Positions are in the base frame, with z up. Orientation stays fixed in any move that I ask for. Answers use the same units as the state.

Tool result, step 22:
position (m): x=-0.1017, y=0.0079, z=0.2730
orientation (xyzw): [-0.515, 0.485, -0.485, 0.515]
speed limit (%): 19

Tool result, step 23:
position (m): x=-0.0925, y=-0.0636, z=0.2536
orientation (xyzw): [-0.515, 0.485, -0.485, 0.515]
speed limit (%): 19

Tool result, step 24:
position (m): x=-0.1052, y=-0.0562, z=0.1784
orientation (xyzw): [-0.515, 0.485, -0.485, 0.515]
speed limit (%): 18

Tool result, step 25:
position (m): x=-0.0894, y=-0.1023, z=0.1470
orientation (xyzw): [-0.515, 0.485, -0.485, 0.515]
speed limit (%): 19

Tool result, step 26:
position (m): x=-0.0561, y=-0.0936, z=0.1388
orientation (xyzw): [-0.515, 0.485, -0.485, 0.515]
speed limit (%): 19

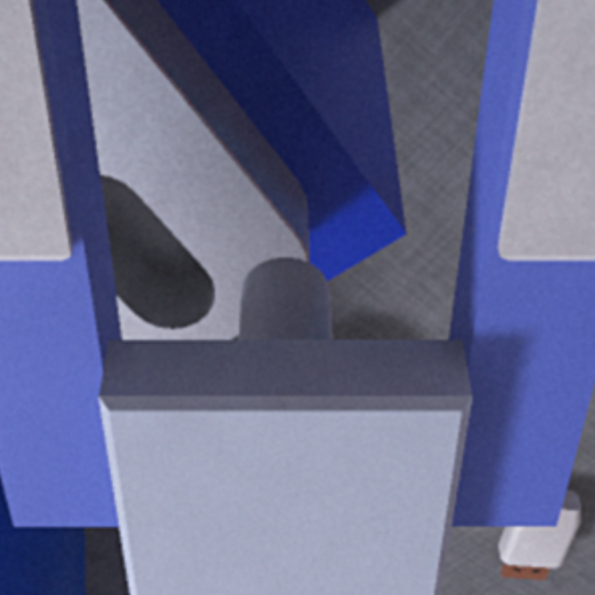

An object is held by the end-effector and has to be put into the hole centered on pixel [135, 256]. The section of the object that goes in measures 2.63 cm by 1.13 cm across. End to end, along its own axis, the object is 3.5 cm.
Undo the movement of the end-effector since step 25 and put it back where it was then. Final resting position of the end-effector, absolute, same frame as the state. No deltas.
x=-0.0894, y=-0.1023, z=0.1470
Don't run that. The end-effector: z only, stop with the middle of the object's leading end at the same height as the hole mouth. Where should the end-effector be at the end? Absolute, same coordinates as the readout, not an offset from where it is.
x=-0.0561, y=-0.0936, z=0.1189
